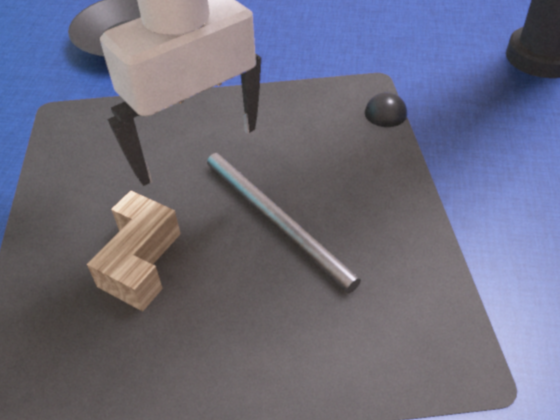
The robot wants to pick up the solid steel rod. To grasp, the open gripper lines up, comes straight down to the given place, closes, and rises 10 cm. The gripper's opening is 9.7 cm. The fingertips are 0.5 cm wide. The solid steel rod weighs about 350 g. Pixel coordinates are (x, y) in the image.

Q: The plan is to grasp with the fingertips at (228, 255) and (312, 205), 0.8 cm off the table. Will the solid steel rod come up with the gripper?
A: Yes
